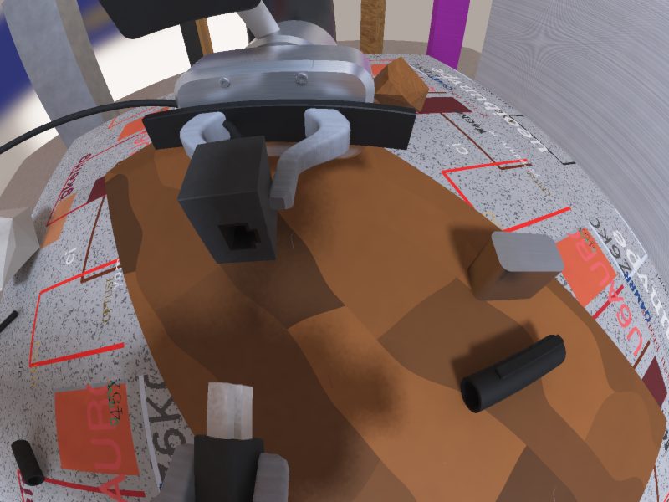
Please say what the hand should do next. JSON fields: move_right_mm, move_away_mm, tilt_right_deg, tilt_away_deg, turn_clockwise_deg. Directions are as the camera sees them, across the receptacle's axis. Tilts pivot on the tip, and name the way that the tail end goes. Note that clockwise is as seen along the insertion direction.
{"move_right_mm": -0.2, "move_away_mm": -6.4, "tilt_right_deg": 3, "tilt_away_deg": 1, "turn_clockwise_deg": 19}
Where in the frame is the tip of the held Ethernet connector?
(231, 384)
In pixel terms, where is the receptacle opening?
(238, 237)
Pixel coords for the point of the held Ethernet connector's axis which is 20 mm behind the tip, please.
(229, 454)
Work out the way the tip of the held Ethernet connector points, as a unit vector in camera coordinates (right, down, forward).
[-0.03, -0.86, 0.51]
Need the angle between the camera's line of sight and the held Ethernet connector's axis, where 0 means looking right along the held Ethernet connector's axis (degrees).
86°
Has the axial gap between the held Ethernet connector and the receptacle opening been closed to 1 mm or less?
No
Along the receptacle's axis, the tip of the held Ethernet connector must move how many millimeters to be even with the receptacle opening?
43.8 mm
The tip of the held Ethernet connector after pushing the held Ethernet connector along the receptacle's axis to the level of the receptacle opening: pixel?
(237, 248)
